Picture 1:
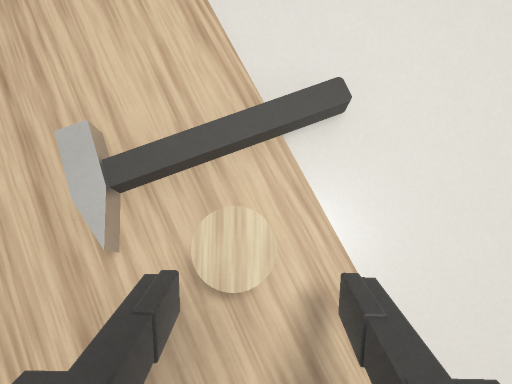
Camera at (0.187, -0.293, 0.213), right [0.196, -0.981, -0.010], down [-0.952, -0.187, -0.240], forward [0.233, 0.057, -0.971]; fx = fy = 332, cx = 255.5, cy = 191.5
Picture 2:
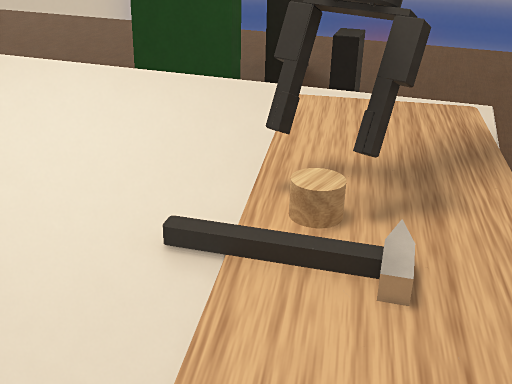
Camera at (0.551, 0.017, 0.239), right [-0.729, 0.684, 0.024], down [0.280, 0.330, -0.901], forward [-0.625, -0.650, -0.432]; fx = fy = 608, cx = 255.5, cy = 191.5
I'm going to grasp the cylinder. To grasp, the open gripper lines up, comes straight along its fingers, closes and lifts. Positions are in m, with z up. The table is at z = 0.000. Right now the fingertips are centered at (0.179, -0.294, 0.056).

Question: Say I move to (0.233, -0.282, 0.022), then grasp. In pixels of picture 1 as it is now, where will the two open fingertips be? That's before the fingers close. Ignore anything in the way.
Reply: (195, 192) and (316, 193)

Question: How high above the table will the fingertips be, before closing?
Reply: 0.022 m

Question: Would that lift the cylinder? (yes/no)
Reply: no

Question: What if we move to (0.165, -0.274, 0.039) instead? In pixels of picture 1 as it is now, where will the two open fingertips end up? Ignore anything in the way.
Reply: (142, 311) and (287, 313)

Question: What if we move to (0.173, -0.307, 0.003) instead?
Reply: (218, 302) and (338, 304)

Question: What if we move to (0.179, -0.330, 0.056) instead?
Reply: (256, 307) and (418, 310)
